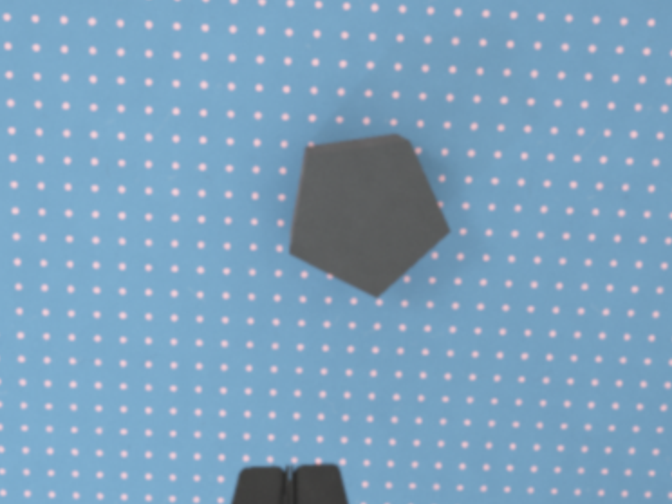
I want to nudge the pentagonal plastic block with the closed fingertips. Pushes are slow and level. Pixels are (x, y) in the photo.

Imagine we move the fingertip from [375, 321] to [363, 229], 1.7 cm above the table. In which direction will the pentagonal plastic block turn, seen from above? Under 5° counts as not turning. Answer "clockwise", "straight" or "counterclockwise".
straight
